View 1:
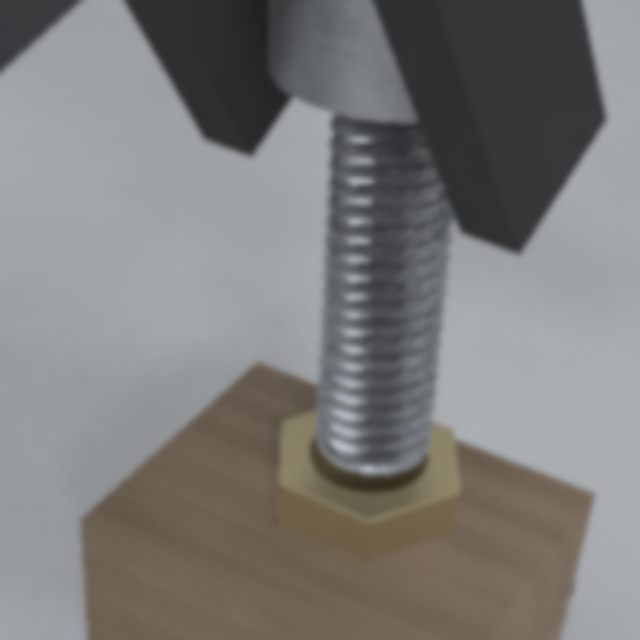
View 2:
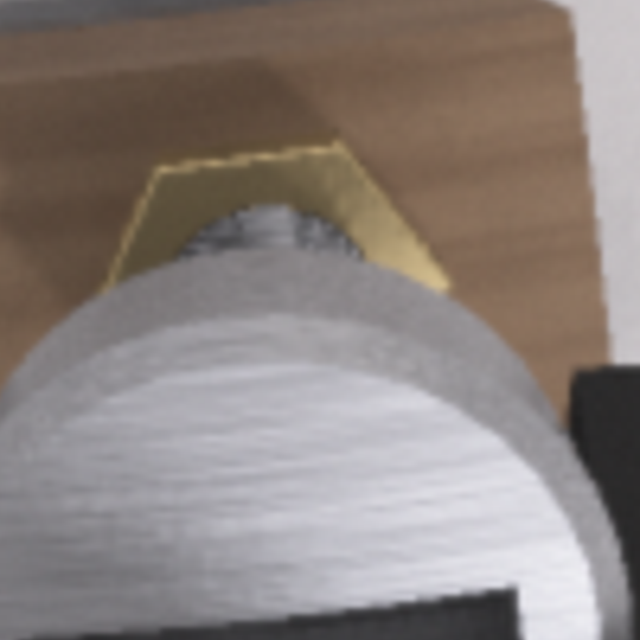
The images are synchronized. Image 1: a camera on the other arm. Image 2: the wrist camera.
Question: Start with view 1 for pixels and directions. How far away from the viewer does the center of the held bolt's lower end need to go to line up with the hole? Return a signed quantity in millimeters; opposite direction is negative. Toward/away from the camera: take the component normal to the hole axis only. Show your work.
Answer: View 1: tip at [372, 443], hole at [368, 454]
View 2: tip at [270, 303], hole at [269, 309]
Let g be the gap along the axis, d the offset away from view 1's camera, and s the offset to the right in view 1
s ≈ 0.5 mm
In view 1 it looks 2.0 mm out along the axis: 0.79 g + 0.62 d = 2.0
In view 2 it looks -0.5 mm out along the axis: 0.25 g - 0.89 d - 0.38 s = -0.5
Solving: g = 1.9 mm, d = 0.9 mm
=> -0.9

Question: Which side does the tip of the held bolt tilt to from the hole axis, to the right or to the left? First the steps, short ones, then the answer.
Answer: Tip at [372, 443]
50 mm back along its center line: [392, 174]
If it were straight, that would be at [401, 180]
The difference has a component of 9.1 px to the left
At about 6.67 px/mm, that's 9.1 / 6.67 = 1.4 mm
Its rear end leans asin(1.4 / 50) = 2° that way, so its tip points to the right
=> Right

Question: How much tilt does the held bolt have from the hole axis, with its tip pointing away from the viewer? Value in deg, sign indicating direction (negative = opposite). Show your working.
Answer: Tip at [372, 443]
50 mm back along its center line: [392, 174]
If it were straight, that would be at [401, 180]
The difference has a component of 5.9 px away from the viewer
At about 3.24 px/mm, that's 5.9 / 3.24 = 1.8 mm
Its rear end leans asin(1.8 / 50) = 2° that way, so its tip points toward the viewer
=> -2
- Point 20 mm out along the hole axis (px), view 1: [378, 359]
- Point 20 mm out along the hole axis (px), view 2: [280, 364]
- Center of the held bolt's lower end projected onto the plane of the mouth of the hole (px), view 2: [269, 299]
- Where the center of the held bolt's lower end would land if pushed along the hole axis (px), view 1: [372, 451]
